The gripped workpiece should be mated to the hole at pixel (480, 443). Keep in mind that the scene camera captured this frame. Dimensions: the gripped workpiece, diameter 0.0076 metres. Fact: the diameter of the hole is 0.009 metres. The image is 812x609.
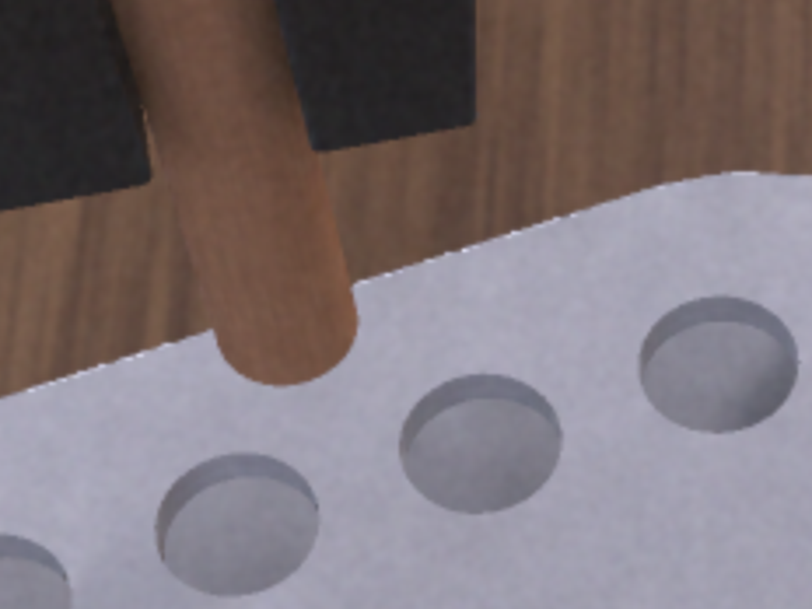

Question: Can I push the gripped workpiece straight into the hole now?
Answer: Not yet. Move the gripped workpiece 8.6 mm to the right and 4.9 mm nearer to the camera. Then guide it straight in.
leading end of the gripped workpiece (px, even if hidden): (289, 335)
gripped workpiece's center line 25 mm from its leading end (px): (209, 49)
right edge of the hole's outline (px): (559, 424)
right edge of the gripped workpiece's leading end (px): (342, 323)
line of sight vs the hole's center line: 31°
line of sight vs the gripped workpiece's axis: 34°
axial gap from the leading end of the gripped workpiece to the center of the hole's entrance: 7.4 mm
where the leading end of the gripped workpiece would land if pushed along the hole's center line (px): (309, 406)
